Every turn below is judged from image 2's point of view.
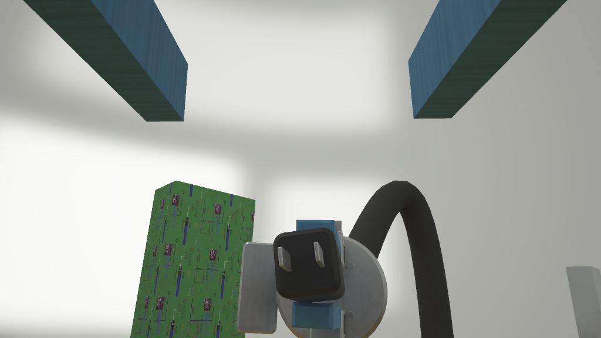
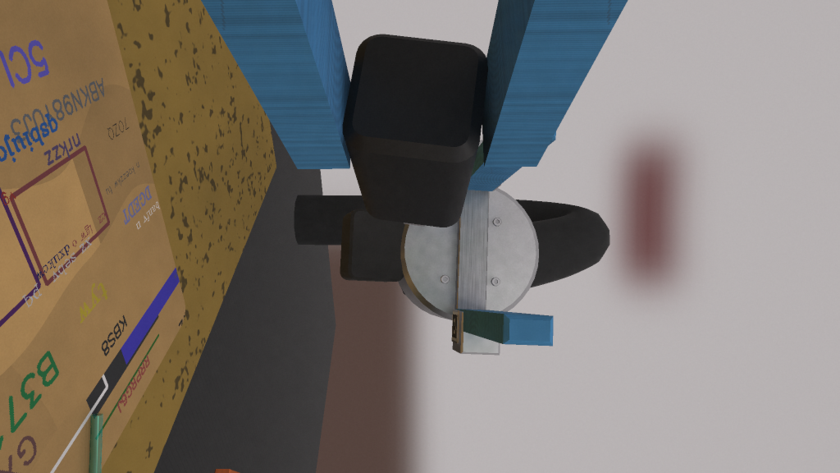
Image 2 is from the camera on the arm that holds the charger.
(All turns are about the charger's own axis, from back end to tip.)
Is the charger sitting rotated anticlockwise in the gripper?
No
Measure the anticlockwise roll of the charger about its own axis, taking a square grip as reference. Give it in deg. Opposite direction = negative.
-8
